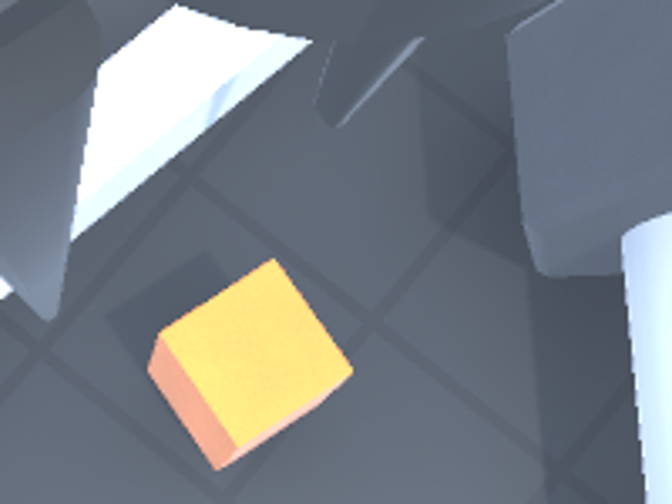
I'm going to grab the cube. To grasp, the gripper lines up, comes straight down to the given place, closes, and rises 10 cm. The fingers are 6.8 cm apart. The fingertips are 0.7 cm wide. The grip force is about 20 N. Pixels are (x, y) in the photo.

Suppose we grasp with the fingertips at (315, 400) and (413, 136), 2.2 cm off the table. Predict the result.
A finger hits the cube on the way in.
